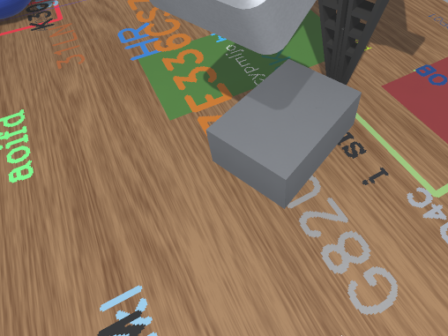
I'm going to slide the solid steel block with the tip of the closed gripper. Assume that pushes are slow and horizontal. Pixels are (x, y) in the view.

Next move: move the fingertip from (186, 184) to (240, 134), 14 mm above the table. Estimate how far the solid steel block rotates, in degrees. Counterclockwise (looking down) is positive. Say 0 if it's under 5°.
-6
